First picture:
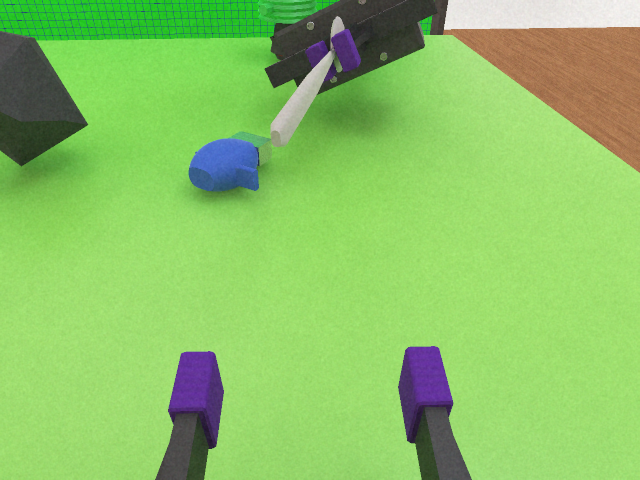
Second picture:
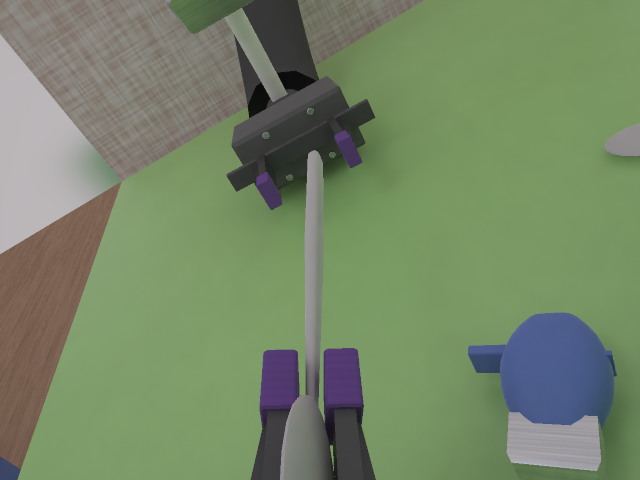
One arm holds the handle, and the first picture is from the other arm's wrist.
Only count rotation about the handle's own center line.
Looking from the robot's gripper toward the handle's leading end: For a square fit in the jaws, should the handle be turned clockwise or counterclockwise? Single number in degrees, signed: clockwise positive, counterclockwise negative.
19

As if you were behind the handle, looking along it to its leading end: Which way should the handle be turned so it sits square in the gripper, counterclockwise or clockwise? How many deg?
clockwise, 19°
